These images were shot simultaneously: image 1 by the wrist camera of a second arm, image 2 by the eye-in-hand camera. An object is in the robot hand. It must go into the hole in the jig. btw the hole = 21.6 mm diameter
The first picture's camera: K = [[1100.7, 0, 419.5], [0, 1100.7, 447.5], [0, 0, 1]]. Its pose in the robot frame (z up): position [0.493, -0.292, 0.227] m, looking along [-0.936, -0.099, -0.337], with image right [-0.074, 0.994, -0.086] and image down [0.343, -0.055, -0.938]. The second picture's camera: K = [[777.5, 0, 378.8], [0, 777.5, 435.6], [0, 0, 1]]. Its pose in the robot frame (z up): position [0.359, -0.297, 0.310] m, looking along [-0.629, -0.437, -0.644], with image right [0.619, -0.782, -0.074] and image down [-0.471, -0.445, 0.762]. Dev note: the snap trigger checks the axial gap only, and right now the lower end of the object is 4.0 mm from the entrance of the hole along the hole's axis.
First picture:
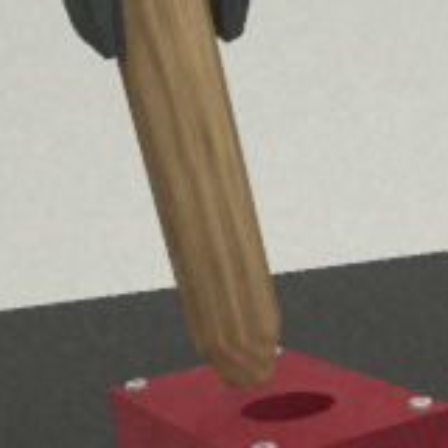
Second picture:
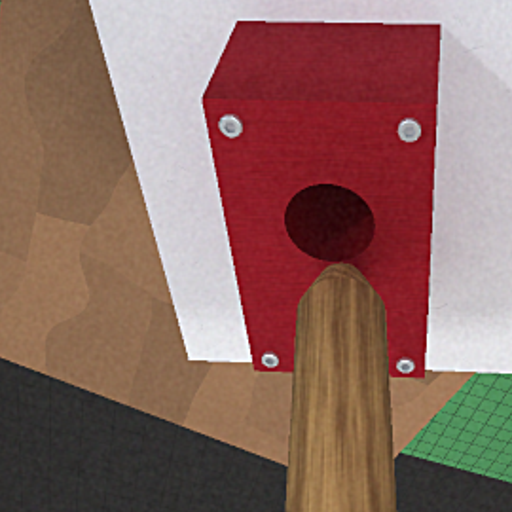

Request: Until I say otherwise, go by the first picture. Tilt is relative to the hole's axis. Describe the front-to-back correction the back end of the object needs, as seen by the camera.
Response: Leaning away from the camera

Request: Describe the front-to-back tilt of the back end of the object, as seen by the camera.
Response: Leaning toward the camera

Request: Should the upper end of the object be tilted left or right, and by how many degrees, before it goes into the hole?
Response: Right, 5 degrees

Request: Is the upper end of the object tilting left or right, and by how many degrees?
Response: Left, 5 degrees

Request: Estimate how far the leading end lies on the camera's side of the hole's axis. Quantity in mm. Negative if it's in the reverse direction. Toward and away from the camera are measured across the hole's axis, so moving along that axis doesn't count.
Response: -11.2
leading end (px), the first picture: (248, 380)
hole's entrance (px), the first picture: (288, 406)
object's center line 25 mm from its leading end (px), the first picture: (223, 277)
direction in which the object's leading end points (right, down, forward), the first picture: [0.17, 0.90, 0.39]
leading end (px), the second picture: (341, 281)
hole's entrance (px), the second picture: (329, 224)
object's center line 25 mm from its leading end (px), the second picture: (341, 350)
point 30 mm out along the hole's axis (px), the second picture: (313, 307)
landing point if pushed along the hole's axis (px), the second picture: (343, 271)
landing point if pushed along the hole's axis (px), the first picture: (251, 397)
